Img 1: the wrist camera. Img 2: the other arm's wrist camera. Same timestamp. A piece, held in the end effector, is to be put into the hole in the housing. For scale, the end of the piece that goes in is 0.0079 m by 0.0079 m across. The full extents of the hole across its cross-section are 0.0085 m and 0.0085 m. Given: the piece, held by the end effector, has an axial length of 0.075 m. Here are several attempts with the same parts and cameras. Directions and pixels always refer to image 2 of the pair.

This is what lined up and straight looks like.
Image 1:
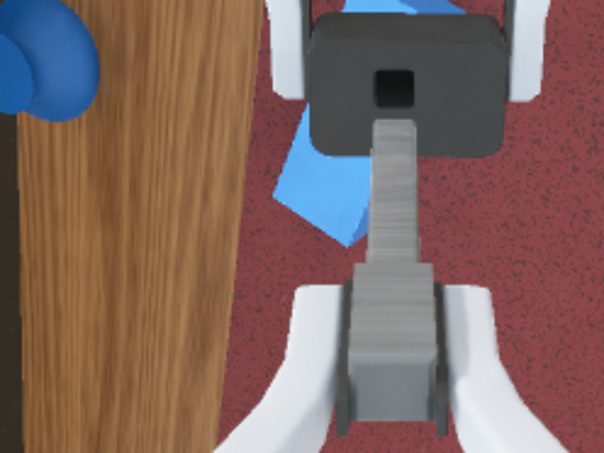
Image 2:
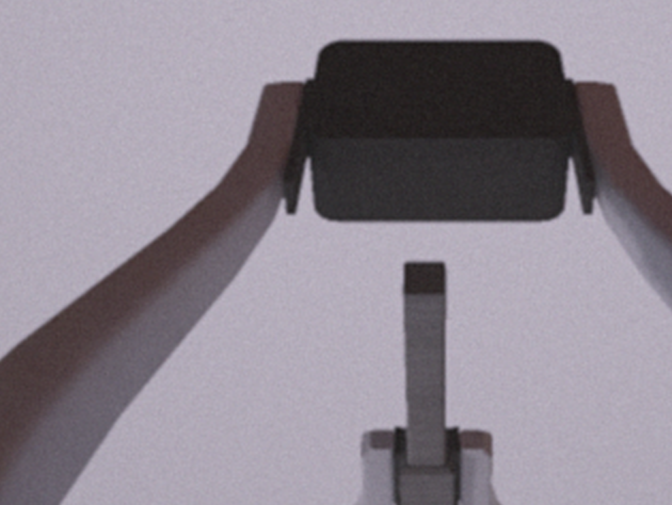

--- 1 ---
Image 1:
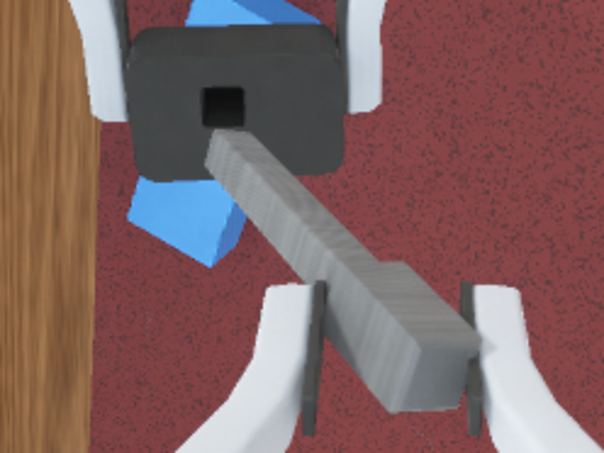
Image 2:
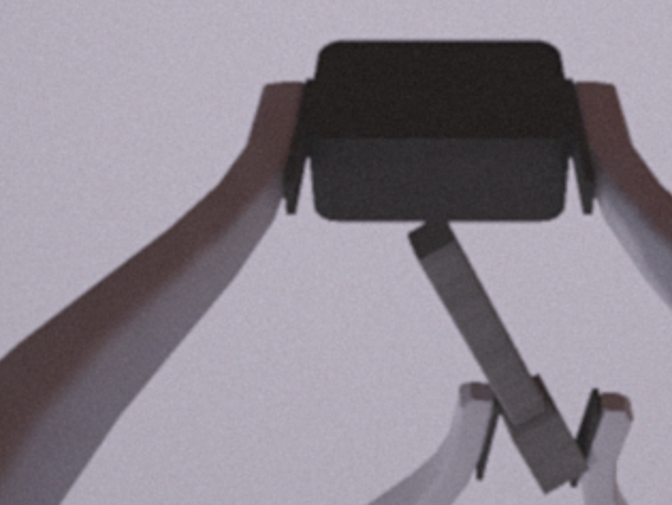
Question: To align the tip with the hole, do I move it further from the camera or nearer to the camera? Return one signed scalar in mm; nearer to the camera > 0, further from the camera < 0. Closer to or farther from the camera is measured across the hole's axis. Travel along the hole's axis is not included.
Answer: 1.9
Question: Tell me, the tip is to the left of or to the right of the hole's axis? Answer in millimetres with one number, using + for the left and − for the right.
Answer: -1.2
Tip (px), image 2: (430, 236)

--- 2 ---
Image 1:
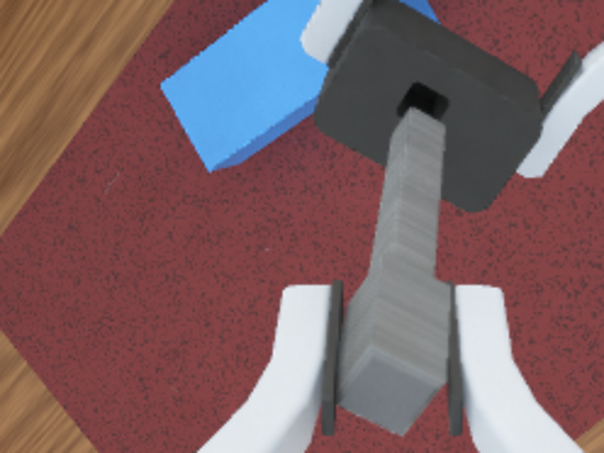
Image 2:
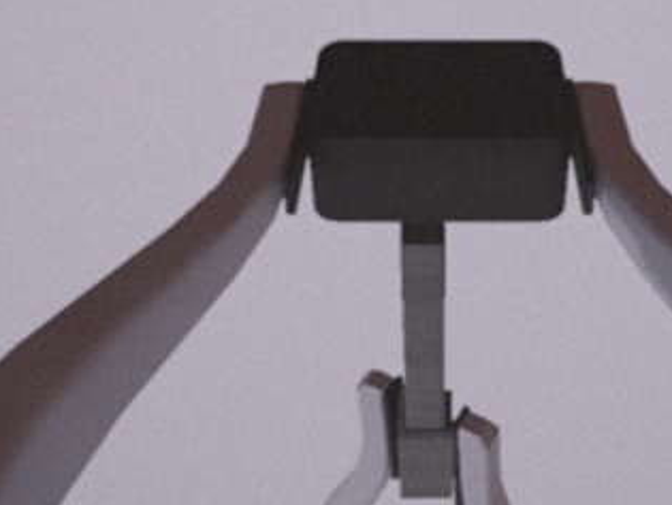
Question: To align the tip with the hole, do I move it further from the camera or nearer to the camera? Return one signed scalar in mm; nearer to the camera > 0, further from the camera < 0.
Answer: 0.0
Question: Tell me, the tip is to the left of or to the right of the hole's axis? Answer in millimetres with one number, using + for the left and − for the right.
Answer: 0.2
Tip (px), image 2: (422, 227)

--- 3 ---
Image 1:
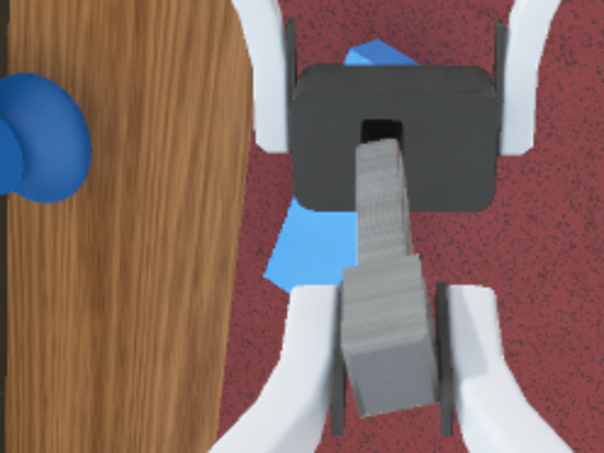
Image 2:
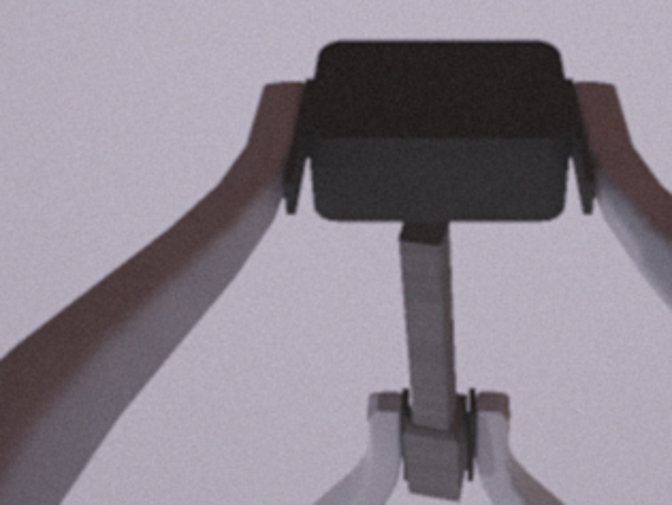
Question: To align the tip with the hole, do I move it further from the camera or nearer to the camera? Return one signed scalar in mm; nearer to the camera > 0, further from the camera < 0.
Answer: 0.0
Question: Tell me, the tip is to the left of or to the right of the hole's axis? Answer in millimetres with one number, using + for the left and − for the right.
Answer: 0.0
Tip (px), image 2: (424, 227)
